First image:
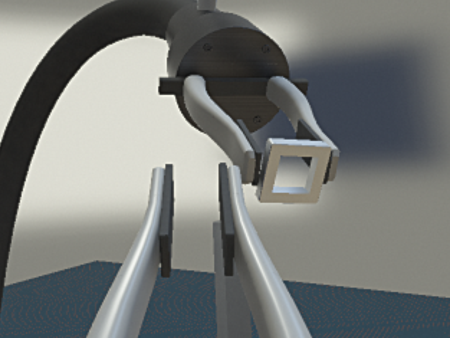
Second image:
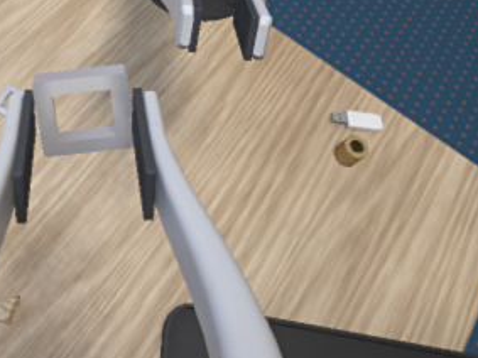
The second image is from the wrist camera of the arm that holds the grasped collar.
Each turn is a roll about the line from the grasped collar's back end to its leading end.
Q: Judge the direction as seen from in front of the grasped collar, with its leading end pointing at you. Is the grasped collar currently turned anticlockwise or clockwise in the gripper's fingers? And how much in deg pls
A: 5.1° clockwise
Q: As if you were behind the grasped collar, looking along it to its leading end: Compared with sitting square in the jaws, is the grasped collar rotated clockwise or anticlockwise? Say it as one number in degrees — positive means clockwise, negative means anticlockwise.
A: -5.1
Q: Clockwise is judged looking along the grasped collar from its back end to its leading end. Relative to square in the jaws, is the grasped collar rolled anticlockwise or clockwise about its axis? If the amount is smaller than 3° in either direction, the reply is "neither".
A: anticlockwise
